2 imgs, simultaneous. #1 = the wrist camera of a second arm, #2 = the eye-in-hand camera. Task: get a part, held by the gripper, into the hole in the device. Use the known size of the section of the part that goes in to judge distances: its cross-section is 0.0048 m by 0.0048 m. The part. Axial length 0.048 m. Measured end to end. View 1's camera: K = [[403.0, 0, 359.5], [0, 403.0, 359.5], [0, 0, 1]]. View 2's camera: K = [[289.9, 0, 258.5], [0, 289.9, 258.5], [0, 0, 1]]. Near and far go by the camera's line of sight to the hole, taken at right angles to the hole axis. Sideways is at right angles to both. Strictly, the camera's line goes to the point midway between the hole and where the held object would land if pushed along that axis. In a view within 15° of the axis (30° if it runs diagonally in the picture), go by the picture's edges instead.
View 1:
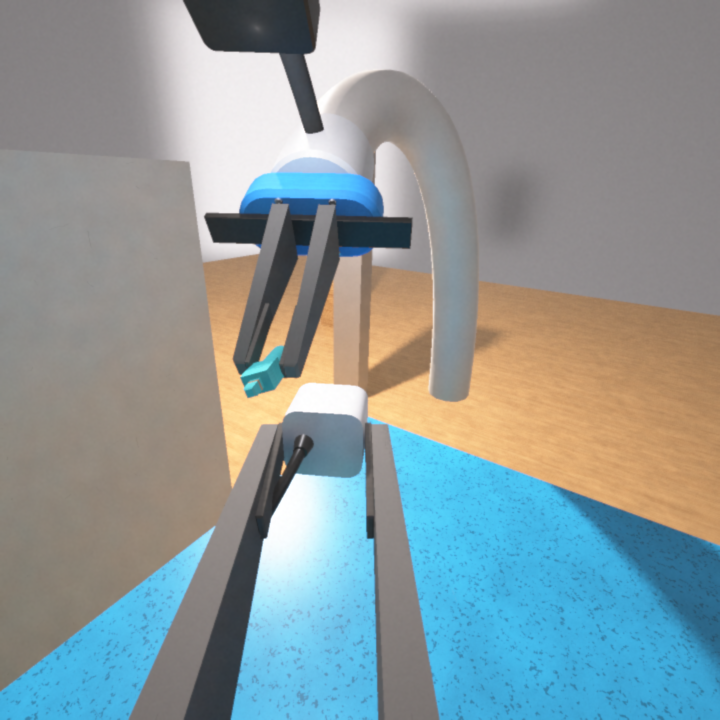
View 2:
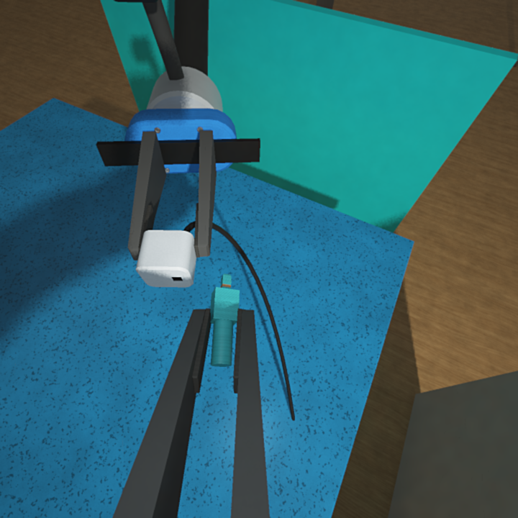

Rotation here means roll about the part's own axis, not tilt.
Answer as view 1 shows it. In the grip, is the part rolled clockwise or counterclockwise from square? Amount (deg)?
18.9 degrees counterclockwise

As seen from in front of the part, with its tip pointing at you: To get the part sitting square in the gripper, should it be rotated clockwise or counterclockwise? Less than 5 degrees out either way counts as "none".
Clockwise
